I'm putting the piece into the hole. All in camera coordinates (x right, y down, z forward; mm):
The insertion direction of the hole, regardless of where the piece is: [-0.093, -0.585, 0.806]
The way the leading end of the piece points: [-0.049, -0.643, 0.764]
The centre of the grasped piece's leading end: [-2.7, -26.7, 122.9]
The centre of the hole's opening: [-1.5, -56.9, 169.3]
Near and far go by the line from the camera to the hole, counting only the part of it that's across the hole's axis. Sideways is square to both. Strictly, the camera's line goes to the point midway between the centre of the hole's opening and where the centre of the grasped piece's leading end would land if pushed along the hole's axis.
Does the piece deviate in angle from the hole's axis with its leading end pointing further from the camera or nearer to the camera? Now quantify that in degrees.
Nearer, 3°

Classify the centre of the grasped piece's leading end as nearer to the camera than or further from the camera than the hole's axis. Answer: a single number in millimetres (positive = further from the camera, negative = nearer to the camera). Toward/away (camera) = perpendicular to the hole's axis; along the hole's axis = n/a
-4.1

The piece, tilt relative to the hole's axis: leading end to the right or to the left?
Right

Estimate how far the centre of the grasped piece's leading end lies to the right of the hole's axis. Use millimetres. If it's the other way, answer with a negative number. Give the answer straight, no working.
-5.6
